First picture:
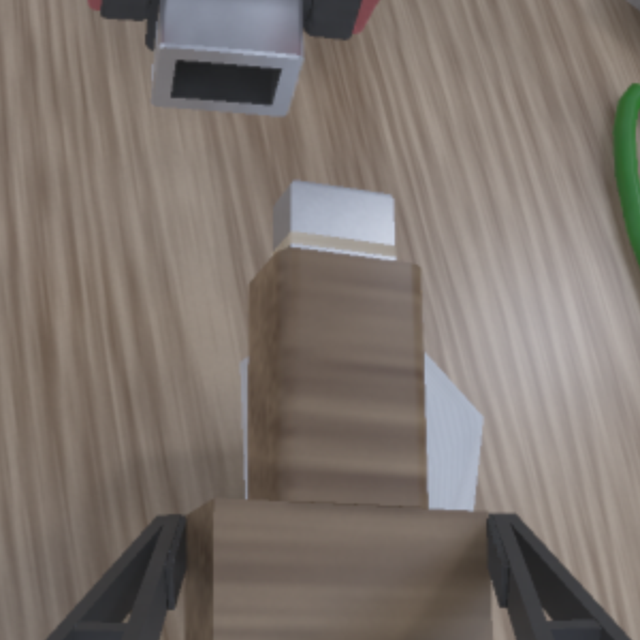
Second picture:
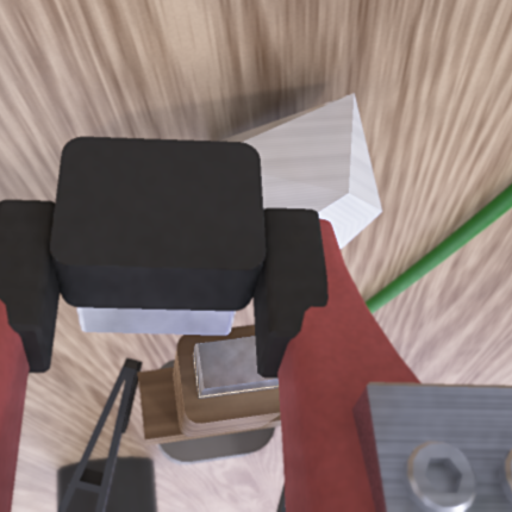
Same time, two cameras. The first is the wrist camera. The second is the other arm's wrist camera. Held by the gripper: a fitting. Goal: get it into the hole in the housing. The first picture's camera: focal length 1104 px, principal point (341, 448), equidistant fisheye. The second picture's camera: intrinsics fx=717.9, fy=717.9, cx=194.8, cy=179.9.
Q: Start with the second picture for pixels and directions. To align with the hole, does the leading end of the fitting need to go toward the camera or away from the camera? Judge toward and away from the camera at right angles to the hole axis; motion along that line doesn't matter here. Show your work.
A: The second picture: tip at (241, 360), hole at (157, 287)
The first picture: tip at (332, 198), hole at (225, 83)
Let g be the gap along the axis, d the offset away from the second picture's camera, and s the offset to the right in the second picture
s ≈ 14.6 mm
In the second picture it looks 11.7 mm out along the axis: 0.41 g - 0.9 d + 0.16 s = 11.7
In the first picture it looks 15.2 mm out along the axis: 0.77 g + 0.64 d - 0.03 s = 15.2
Solving: g = 21.0 mm, d = -0.8 mm
Answer: away
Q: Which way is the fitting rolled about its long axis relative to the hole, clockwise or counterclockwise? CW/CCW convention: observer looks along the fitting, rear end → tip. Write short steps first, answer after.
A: Across its tip, its midline runs from (201, 366) to (281, 355)
Matched to the hole, that would run from (200, 359) to (281, 361)
So it's rolled about 9° clockwise
Answer: clockwise
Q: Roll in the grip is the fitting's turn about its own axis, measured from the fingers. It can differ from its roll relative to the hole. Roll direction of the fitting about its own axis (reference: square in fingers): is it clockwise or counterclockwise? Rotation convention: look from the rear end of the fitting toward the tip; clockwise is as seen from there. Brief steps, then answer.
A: Across its tip, its midline runs from (201, 366) to (281, 355)
Square in the fingers, that would run from (201, 351) to (281, 370)
So it's rolled about 21° clockwise
Answer: clockwise
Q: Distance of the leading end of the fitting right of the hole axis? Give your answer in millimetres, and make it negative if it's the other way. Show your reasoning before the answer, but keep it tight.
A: Tip at (241, 360), hole at (157, 287)
Gap along the axis ≈ 21.1 mm
Pushed straight in, it lands at (258, 310)
Its miss has a component of 103.4 px right
Scale that way ≈ 7.06 px/mm
Offset = 103.4 / 7.06 = 14.6 mm
Answer: 14.6
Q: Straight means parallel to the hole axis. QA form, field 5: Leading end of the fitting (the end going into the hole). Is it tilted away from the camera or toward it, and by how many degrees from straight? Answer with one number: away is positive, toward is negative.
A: -9°
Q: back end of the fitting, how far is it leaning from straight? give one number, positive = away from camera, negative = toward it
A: +9°
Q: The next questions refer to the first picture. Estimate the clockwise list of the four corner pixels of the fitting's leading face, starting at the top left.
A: (293, 179), (390, 194), (369, 215), (276, 202)
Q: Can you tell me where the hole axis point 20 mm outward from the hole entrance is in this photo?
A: (223, 196)
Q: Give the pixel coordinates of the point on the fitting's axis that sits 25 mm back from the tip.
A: (334, 377)
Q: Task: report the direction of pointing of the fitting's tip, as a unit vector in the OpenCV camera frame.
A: [-0.01, -0.98, 0.21]
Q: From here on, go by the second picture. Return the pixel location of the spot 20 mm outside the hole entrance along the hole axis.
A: (155, 337)
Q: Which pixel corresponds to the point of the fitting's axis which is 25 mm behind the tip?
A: (227, 382)
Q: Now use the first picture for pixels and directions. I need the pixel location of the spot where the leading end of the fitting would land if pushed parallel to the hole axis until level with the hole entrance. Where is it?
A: (327, 78)
